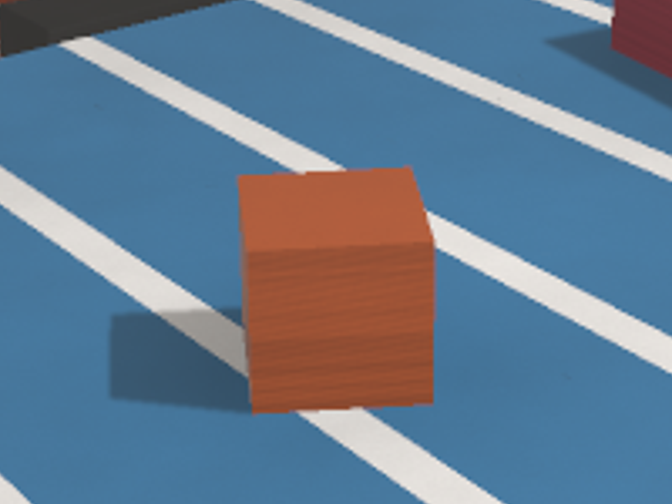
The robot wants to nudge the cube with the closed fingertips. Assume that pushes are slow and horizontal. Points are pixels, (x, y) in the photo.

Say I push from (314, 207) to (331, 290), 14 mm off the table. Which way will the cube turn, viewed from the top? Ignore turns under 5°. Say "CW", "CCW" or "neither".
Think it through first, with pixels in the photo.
In the photo, it goes mostly down.
The center of mass is at (333, 287). Projected to the push's height, it's at (333, 297).
The push's line passes through the center of mass.
Pushing down, through the center of mass, slides it with almost no turn.
Answer: neither
